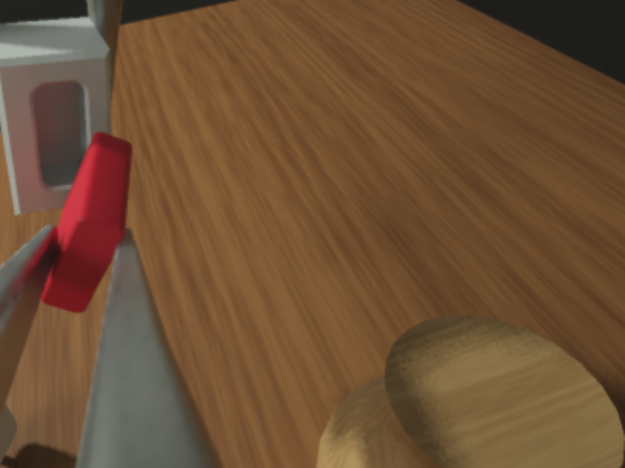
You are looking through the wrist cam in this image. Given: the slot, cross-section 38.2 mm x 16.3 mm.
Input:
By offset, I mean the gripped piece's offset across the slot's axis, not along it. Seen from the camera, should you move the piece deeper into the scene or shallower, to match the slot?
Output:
Shallower
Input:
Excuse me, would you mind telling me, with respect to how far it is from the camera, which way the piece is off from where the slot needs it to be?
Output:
Too far from the camera
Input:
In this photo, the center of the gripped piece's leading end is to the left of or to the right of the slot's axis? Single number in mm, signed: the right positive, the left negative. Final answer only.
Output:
6
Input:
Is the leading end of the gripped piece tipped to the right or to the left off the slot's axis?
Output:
right
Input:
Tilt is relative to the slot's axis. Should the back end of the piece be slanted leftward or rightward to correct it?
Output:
It should be slanted rightward.
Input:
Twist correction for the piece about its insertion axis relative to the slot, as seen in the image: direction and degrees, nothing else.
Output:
counterclockwise 22°
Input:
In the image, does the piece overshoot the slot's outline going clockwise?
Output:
Yes.
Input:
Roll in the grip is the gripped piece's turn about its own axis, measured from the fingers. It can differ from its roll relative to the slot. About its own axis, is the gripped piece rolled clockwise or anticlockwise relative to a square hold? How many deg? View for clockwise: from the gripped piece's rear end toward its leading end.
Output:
clockwise, 22°
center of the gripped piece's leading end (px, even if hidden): [96, 177]
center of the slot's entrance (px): [62, 138]
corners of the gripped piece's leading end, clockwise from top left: [97, 130], [132, 143], [96, 218], [64, 207]
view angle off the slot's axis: 30°
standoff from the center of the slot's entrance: 7 mm
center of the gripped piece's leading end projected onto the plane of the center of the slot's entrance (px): [92, 166]
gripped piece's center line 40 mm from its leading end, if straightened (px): [127, 254]
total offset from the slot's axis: 16 mm
